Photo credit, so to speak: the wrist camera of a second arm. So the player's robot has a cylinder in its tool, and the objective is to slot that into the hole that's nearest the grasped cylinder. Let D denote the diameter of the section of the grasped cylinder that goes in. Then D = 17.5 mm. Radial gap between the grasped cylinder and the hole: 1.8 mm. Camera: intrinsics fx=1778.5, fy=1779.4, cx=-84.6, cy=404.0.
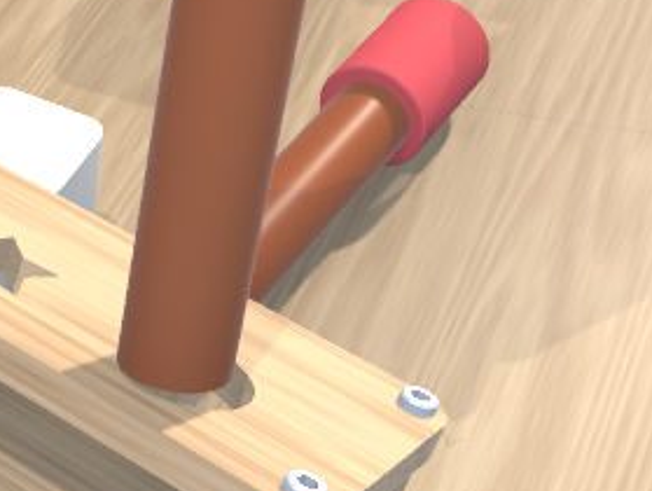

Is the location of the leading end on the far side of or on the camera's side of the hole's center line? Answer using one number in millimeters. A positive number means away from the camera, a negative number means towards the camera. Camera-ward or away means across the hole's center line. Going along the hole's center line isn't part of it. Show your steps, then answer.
Leading end at (174, 363), hole at (188, 371)
Gap along the axis ≈ 2.5 mm
Pushed straight in, it lands at (169, 377)
Its miss has a component of 12.7 px towards the camera
Scale that way ≈ 3.0 px/mm
Offset = 12.7 / 3.0 = 4.2 mm
Answer: -4.2
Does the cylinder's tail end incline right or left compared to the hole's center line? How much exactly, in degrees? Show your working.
Leading end at (174, 363)
50 mm back along its center line: (231, 42)
If it were straight, that would be at (291, 54)
The difference has a component of 61.0 px left
At about 7.43 px/mm, that's 61.0 / 7.43 = 8.2 mm
Its tail end leans asin(8.2 / 50) = 9° that way, so its leading end points right
Answer: left, 9°
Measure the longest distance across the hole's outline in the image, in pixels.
140 px
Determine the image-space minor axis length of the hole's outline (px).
63 px
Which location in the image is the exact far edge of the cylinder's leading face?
(184, 338)
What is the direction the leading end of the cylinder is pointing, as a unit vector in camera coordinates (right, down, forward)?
[-0.08, 0.86, 0.51]
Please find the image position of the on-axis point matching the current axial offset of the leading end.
(193, 357)
